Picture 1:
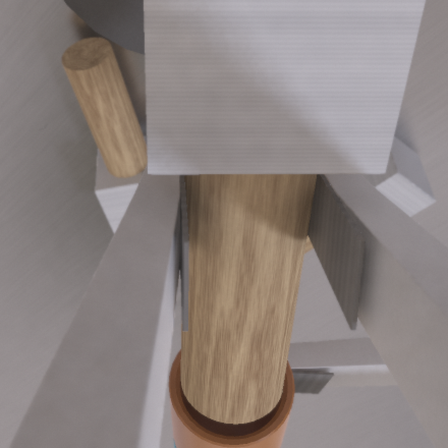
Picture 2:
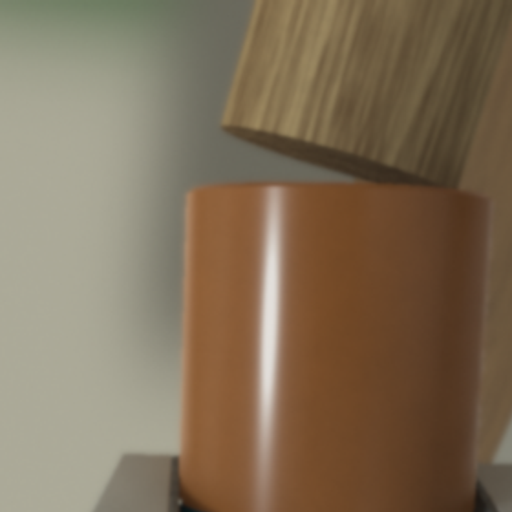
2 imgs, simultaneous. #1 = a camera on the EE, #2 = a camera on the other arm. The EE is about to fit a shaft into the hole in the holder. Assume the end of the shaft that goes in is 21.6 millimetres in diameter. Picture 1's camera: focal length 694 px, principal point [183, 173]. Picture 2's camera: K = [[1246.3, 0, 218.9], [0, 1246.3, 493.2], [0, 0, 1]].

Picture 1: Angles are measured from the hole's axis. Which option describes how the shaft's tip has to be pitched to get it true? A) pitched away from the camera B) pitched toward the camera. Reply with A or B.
A
